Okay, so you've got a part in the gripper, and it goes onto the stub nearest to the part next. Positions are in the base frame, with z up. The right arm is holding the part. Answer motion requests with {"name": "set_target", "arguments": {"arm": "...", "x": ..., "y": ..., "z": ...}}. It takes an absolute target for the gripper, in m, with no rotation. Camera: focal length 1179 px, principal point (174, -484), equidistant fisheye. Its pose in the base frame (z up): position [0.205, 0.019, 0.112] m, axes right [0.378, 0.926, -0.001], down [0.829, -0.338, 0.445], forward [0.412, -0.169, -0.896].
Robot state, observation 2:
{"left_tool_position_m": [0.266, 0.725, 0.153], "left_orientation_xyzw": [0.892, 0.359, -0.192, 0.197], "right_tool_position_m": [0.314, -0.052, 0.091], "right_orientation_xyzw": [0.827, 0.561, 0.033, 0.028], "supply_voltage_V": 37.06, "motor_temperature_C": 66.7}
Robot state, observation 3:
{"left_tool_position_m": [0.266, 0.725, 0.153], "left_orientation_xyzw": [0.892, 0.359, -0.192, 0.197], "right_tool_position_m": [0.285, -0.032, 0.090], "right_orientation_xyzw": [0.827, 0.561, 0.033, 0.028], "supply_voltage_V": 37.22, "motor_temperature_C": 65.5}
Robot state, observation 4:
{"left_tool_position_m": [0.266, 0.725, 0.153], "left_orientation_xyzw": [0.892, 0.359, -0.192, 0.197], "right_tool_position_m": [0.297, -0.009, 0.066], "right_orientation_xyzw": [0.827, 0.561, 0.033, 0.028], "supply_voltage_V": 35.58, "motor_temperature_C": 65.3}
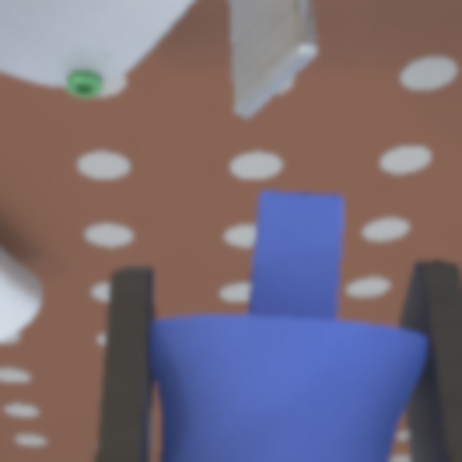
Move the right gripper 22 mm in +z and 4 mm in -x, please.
{"name": "set_target", "arguments": {"arm": "right", "x": 0.293, "y": -0.009, "z": 0.088}}

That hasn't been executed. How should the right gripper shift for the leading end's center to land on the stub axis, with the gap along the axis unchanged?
{"name": "set_target", "arguments": {"arm": "right", "x": 0.291, "y": -0.008, "z": 0.066}}
